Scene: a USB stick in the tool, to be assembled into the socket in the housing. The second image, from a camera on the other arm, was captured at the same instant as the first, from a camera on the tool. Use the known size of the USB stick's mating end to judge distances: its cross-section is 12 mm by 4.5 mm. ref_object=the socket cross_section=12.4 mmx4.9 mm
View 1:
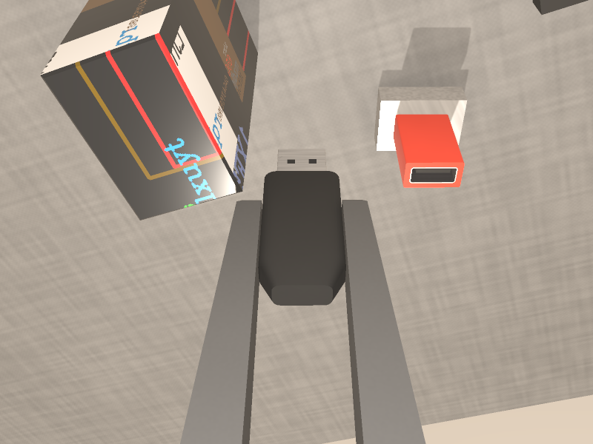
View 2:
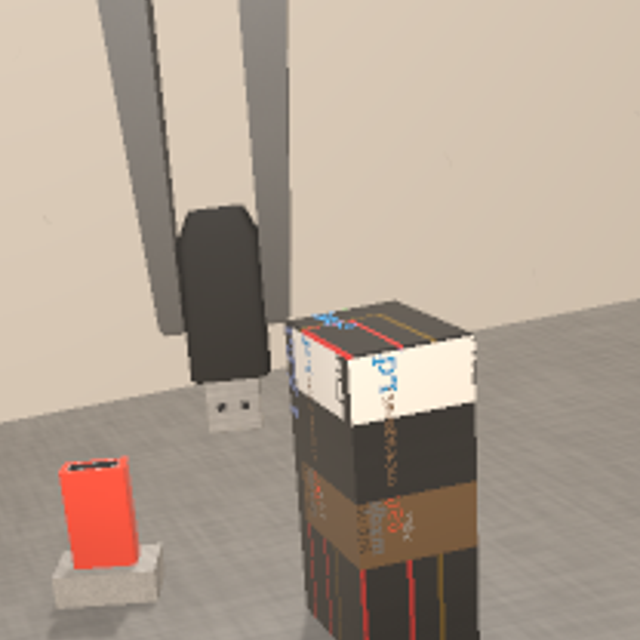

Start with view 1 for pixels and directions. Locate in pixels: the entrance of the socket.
(433, 175)
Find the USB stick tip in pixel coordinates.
(301, 155)
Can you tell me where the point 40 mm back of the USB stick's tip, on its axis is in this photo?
(302, 267)
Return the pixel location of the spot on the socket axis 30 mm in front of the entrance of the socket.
(453, 248)
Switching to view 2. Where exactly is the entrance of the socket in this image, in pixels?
(93, 465)
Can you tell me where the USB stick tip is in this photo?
(236, 428)
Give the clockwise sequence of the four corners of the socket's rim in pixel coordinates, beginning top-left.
(70, 464), (119, 460), (116, 466), (67, 471)
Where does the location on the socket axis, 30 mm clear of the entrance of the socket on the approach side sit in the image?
(75, 343)
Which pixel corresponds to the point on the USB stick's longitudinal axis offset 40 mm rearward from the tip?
(218, 247)
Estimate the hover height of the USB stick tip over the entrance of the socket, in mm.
10.0 mm
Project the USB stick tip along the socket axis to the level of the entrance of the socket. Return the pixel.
(240, 469)
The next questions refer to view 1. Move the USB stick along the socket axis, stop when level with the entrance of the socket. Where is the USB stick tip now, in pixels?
(301, 134)
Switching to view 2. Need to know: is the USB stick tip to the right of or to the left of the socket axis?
Right
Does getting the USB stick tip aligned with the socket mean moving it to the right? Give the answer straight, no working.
No
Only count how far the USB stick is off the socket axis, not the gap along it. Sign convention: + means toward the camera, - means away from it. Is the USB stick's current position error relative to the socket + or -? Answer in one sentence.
The error is +.
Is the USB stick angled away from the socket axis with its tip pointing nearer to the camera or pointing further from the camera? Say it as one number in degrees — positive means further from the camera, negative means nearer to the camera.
0.0
